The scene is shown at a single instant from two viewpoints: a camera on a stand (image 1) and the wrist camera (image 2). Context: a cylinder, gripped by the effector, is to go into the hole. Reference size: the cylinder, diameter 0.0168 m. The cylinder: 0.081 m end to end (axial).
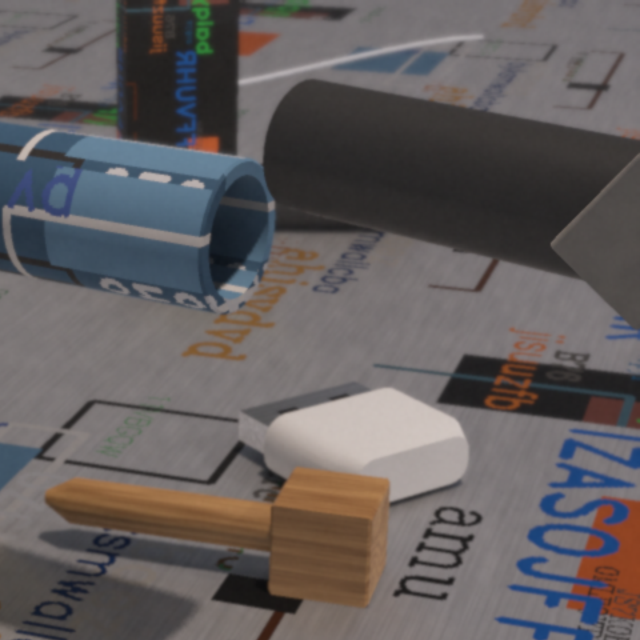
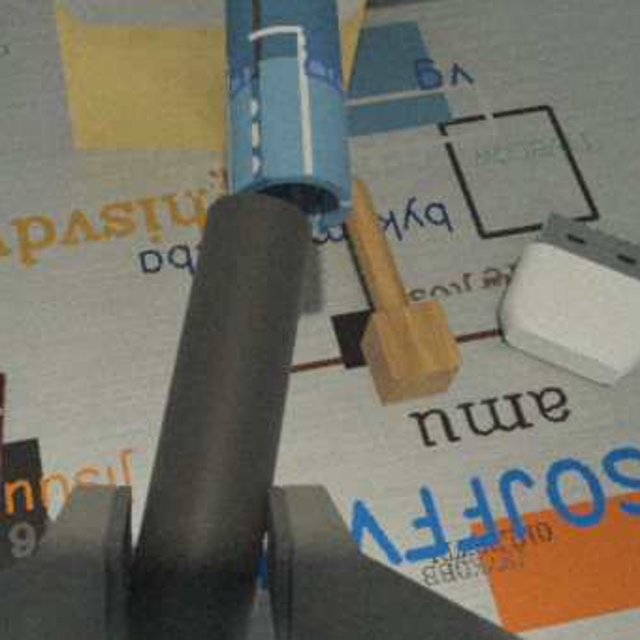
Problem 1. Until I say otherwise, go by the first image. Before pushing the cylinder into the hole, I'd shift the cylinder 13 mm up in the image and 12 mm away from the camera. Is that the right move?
No. That move goes the wrong way. Swing the cylinder's tail end 4° up in the image and 10° away from the camera, pivoting on its tip. Move the cylinder 13 mm down in the image and 12 mm away from the camera. Then guide it straight in.

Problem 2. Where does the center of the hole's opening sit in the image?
[239, 237]

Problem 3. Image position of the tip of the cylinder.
[303, 144]

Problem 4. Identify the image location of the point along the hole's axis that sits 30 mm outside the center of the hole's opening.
[442, 272]

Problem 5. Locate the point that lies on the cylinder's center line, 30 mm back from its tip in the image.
[506, 188]

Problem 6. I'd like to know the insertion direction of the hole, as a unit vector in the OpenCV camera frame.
[-0.84, -0.19, 0.50]

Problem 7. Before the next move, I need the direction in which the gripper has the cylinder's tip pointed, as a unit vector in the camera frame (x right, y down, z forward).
[-0.73, -0.26, 0.63]

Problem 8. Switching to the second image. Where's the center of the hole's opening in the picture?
[290, 209]

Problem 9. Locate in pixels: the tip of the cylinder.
[259, 223]

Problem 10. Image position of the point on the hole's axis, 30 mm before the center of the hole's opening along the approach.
[298, 366]

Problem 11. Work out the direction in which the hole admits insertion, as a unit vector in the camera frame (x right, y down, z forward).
[0.00, -0.88, 0.48]

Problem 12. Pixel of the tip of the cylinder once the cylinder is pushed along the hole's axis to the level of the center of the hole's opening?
[257, 155]

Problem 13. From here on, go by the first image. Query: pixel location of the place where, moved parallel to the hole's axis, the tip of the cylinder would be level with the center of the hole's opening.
[216, 132]

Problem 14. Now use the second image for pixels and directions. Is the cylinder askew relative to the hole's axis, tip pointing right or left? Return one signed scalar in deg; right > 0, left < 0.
10

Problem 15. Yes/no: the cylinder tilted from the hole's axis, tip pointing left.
No
